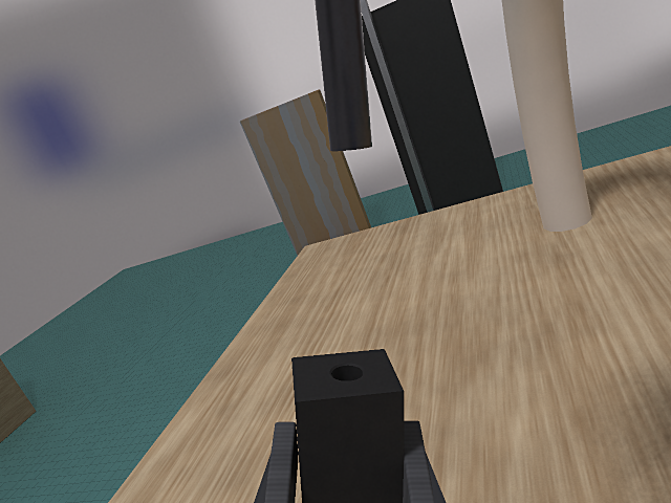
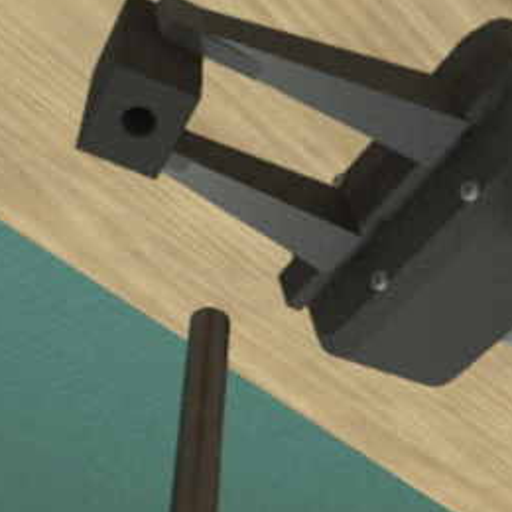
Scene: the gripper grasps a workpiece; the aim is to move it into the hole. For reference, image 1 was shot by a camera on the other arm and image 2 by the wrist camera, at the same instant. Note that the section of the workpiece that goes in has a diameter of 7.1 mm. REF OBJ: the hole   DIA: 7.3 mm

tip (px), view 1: (351, 148)
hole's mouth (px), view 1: (347, 371)
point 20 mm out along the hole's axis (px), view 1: (344, 290)
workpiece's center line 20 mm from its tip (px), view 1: (339, 19)
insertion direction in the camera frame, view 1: [0.04, 0.96, 0.28]
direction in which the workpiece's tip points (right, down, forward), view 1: [0.10, 0.96, 0.27]
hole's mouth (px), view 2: (138, 122)
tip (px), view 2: (210, 321)
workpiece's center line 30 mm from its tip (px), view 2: (197, 468)
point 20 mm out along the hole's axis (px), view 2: (131, 176)
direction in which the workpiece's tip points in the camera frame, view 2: [0.09, -0.66, 0.75]
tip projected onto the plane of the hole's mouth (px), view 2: (213, 152)
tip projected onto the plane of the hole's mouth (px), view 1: (359, 416)
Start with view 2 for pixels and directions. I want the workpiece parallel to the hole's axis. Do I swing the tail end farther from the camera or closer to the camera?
closer
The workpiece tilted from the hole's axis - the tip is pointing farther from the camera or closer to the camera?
closer
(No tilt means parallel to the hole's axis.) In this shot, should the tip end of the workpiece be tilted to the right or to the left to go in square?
It should be tilted to the left.
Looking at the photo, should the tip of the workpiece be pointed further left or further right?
It should be pointed further left.
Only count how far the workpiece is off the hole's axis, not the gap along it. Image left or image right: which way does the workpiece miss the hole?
Image right
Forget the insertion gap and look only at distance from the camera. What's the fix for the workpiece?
Move it toward the camera.
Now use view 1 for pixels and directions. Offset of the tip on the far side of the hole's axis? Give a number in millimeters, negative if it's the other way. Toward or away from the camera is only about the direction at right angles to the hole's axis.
-17
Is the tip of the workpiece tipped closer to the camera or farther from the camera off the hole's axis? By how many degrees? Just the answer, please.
closer, 1°
